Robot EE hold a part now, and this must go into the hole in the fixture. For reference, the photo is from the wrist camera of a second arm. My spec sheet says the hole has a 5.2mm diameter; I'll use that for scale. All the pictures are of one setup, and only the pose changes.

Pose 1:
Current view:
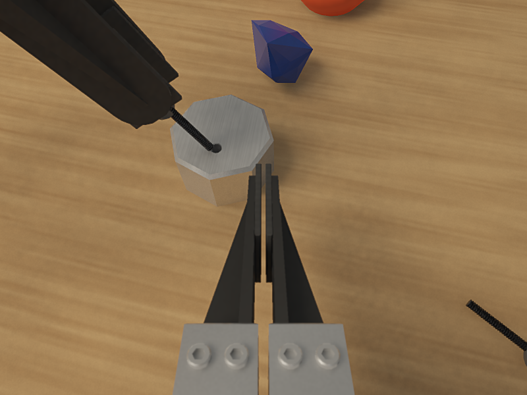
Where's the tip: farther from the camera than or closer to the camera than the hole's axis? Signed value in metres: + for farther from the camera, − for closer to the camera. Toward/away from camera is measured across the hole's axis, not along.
0.000

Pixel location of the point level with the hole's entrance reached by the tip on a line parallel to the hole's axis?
(211, 149)

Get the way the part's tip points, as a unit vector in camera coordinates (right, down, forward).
[0.48, 0.44, 0.75]

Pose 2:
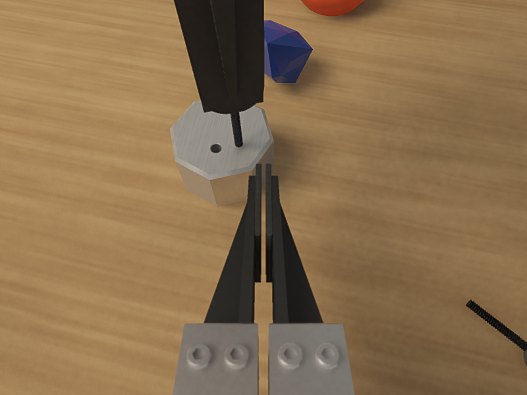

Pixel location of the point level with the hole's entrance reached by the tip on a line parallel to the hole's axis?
(239, 146)

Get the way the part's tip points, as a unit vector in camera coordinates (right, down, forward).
[0.02, 0.47, 0.88]

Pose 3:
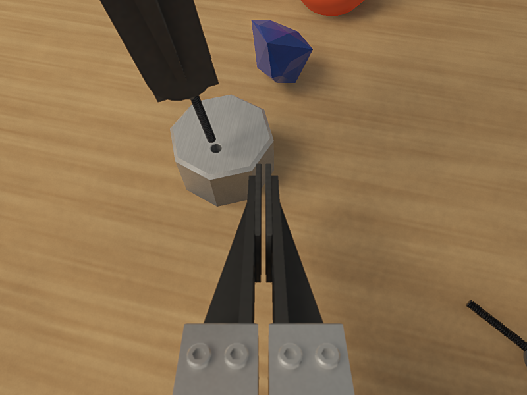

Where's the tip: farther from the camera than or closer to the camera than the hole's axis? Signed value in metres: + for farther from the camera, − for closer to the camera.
-0.002

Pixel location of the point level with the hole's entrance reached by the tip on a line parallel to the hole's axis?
(214, 152)

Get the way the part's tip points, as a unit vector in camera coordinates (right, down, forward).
[0.16, 0.53, 0.84]

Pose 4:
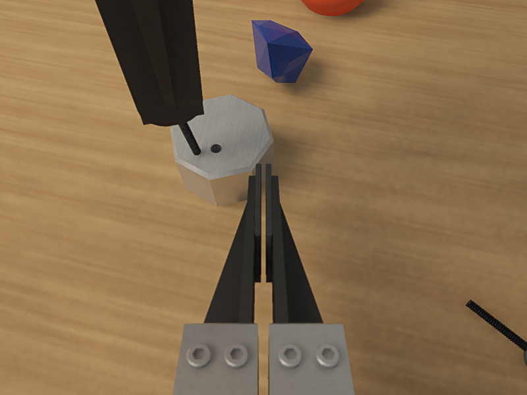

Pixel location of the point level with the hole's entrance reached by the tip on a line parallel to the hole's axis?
(197, 152)

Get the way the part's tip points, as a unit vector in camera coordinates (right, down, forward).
[0.12, 0.44, 0.89]

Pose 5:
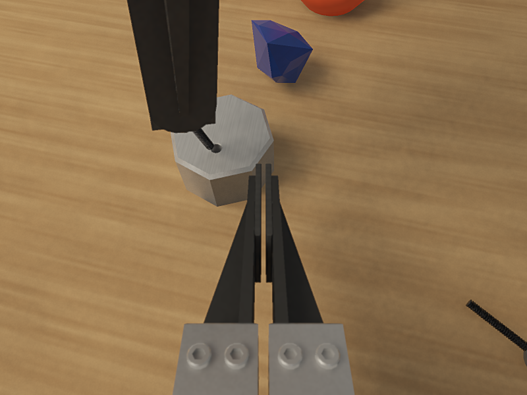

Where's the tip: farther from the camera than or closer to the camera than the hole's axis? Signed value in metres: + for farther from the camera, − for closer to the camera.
-0.001

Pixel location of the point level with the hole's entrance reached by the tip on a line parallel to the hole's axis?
(211, 150)

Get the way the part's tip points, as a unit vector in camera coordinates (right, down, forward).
[0.17, 0.24, 0.96]

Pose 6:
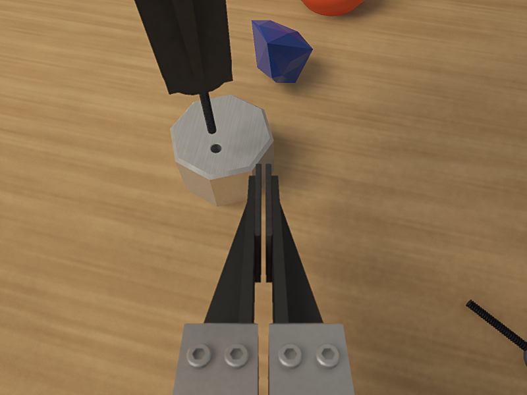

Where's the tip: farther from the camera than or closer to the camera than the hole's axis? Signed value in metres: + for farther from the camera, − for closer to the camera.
0.000

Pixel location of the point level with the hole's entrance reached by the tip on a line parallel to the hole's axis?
(216, 148)

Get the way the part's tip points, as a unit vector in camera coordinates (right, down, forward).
[0.02, 0.47, 0.88]

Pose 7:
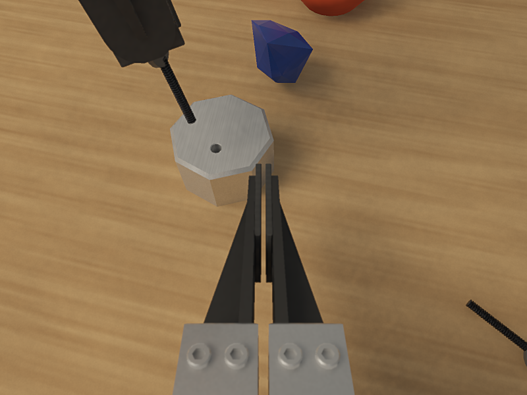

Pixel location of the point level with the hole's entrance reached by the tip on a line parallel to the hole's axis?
(200, 151)

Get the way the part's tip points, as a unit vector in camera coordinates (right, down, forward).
[0.25, 0.63, 0.74]

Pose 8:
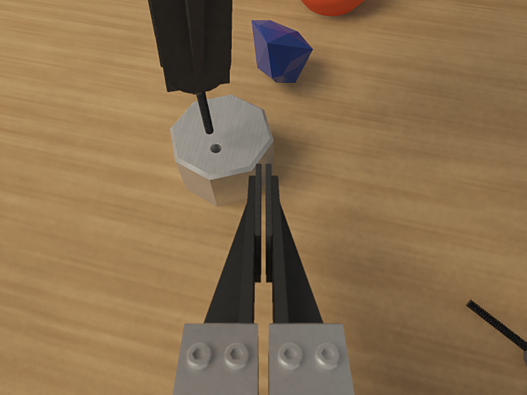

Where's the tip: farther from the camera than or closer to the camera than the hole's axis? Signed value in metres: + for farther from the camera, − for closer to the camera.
0.003

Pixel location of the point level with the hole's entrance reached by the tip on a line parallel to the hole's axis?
(212, 142)

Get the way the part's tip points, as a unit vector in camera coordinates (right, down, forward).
[0.02, 0.47, 0.88]
